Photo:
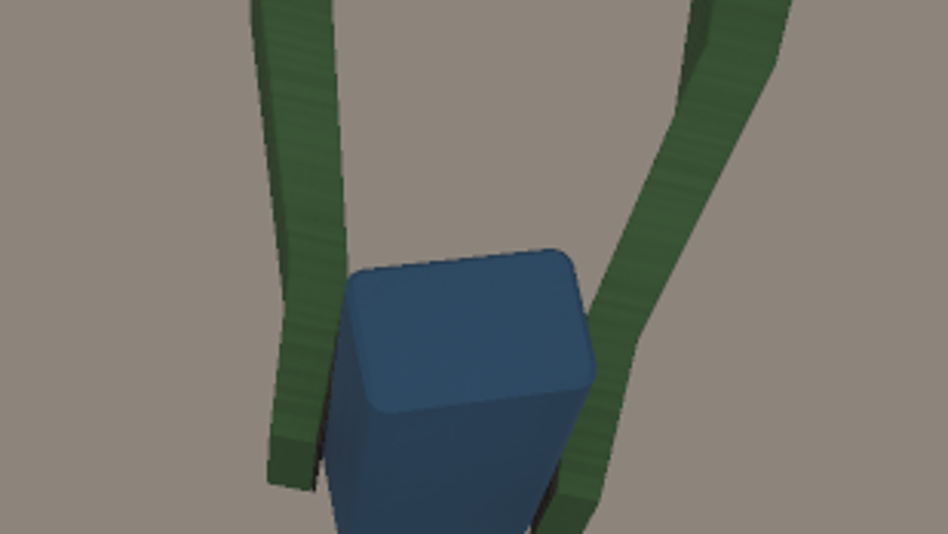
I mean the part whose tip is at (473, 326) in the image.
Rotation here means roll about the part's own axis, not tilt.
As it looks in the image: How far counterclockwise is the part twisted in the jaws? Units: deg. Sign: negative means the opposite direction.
20.3
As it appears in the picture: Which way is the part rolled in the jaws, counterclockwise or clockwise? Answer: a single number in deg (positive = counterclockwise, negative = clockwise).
20.3
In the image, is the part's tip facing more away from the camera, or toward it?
toward
